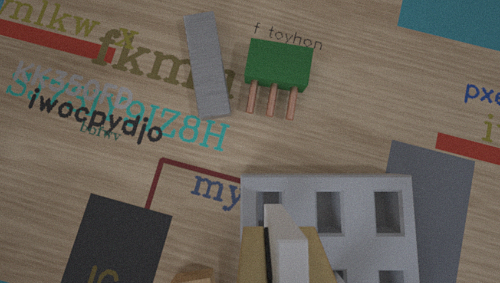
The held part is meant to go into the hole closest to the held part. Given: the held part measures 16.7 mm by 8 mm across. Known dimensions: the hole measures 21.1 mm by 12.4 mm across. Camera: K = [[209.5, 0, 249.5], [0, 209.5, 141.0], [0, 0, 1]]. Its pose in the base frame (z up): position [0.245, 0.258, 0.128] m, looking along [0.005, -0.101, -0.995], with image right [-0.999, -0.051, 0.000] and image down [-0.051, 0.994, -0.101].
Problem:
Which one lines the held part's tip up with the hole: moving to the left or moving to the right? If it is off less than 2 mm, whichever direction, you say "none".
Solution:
none

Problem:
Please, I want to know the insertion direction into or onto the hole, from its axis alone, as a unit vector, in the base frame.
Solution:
[0.00, 0.00, -1.00]

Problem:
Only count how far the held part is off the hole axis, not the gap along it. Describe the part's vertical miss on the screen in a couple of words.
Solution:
Too far down

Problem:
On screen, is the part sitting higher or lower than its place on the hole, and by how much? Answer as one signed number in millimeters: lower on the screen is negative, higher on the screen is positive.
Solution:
-2.0 mm

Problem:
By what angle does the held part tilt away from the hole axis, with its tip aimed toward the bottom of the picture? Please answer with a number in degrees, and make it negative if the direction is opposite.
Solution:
0

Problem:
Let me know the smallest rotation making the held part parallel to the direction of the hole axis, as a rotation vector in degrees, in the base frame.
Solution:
[0, 0, 0]

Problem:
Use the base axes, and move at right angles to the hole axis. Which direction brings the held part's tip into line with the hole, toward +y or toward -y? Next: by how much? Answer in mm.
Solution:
-y, 1.9 mm

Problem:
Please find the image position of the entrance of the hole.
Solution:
(270, 212)

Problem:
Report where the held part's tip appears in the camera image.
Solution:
(272, 221)

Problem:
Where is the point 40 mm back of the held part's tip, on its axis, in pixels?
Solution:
(287, 261)

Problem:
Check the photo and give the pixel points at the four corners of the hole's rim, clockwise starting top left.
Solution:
(258, 192), (282, 192), (282, 234), (258, 234)

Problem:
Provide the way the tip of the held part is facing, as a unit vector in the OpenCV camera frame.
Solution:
[0.00, 0.10, 0.99]

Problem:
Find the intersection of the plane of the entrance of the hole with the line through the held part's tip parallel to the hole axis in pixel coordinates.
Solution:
(270, 216)

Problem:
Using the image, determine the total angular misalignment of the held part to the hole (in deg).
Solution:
0°
